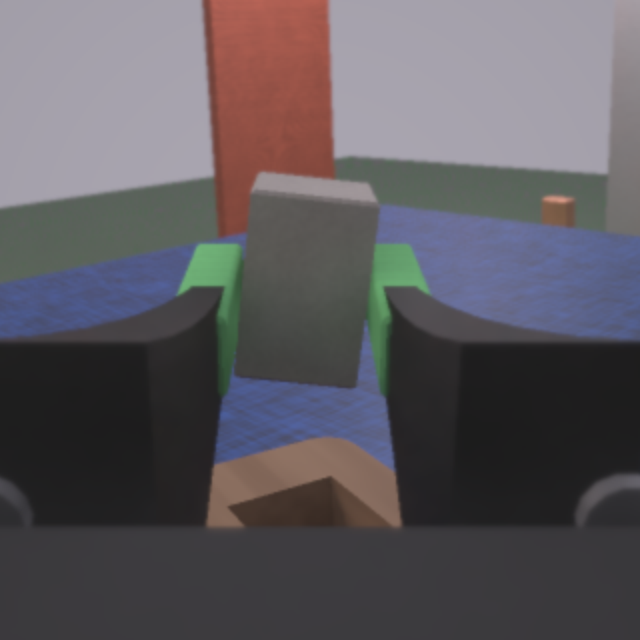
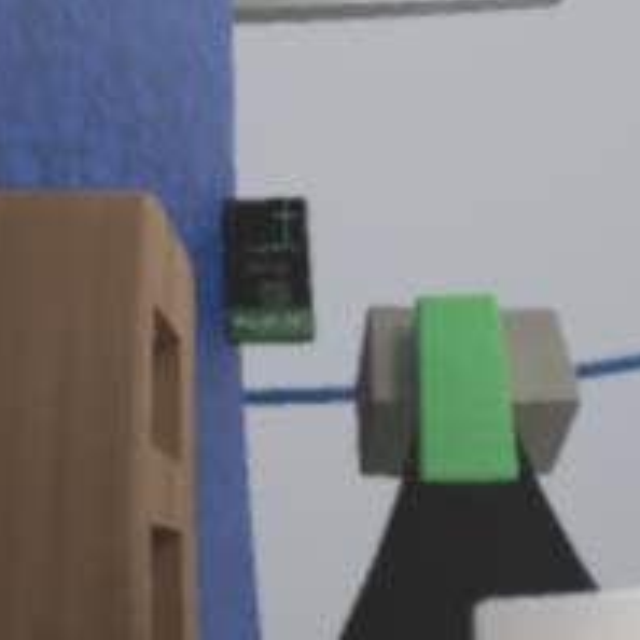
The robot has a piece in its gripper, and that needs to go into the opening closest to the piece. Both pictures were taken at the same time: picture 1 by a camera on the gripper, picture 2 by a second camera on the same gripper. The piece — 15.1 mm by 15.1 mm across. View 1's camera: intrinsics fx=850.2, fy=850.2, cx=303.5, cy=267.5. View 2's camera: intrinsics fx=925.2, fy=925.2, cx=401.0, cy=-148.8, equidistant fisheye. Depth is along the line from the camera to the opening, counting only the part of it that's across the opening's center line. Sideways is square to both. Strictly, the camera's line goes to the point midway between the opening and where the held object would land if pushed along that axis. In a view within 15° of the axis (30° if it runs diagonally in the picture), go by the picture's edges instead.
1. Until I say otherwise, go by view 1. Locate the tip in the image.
(295, 362)

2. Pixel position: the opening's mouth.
(307, 516)

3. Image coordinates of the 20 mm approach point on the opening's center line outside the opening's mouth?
(301, 381)

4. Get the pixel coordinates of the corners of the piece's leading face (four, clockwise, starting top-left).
(245, 339), (346, 349), (351, 388), (237, 377)

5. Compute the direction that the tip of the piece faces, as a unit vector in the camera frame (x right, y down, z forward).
[-0.11, 0.96, 0.25]

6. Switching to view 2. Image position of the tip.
(362, 391)

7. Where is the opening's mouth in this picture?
(167, 387)

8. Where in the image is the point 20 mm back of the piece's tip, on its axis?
(529, 393)

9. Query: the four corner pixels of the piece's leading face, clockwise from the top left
(366, 310), (372, 399), (358, 471), (355, 384)

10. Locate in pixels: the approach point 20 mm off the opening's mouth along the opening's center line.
(334, 385)

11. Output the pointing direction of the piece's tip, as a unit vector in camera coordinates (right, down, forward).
[-0.99, -0.10, -0.10]

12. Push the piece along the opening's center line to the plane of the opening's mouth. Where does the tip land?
(164, 395)

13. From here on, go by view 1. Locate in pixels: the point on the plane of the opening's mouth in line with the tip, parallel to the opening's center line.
(303, 523)

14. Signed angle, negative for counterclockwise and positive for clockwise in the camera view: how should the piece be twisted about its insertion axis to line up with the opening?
-28°

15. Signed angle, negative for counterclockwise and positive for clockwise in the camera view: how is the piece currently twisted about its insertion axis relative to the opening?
28°

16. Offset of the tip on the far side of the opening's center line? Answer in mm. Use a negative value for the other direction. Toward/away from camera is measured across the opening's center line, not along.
-2

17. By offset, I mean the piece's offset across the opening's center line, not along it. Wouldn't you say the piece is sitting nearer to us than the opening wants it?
Yes

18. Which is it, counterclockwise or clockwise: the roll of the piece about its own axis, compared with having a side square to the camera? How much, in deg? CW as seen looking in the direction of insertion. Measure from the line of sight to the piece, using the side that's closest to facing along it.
counterclockwise, 2°

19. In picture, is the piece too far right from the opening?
No

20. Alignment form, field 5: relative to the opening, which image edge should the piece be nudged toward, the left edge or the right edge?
Right edge

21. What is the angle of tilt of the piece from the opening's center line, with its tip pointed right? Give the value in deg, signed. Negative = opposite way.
-9
